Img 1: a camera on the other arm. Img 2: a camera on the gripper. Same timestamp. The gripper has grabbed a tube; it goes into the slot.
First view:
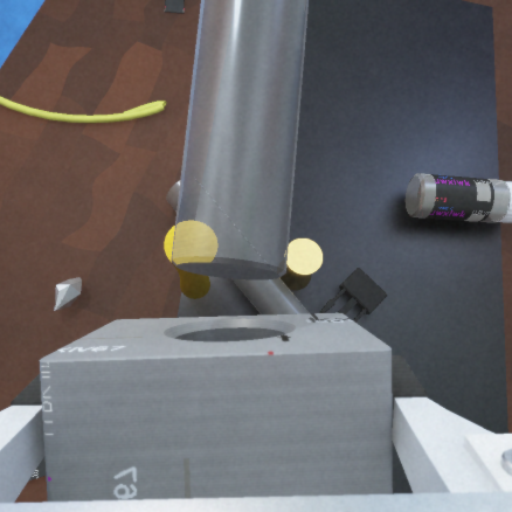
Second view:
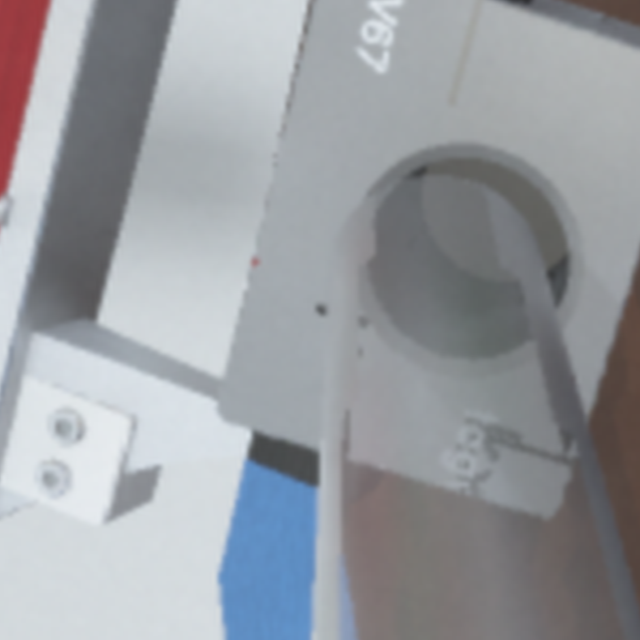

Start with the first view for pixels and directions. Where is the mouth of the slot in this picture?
[230, 328]
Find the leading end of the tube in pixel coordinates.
[228, 272]
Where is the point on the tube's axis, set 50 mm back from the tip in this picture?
[249, 65]
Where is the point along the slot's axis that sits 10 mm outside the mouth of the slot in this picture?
[229, 285]
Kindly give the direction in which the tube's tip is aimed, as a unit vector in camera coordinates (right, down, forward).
[-0.08, 0.99, -0.13]
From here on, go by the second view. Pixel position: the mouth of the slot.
[466, 262]
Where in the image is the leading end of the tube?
[437, 276]
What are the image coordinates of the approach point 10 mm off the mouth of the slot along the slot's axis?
[458, 276]
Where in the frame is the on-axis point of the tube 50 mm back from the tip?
[457, 453]
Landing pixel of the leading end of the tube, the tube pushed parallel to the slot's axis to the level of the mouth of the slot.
[449, 258]
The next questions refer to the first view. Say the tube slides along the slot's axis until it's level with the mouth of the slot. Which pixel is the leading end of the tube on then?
[230, 330]
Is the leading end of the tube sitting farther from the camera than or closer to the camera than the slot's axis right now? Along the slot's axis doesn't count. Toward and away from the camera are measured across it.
Closer
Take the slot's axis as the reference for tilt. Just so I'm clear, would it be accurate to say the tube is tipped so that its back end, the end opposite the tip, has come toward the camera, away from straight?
No
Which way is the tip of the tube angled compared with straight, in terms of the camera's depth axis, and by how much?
Toward the camera, 11°
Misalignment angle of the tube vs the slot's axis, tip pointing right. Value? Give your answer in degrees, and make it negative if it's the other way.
-7
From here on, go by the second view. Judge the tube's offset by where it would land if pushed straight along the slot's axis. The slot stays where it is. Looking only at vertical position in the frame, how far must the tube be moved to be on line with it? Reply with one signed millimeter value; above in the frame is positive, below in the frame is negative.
-0.6 mm
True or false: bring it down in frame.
True
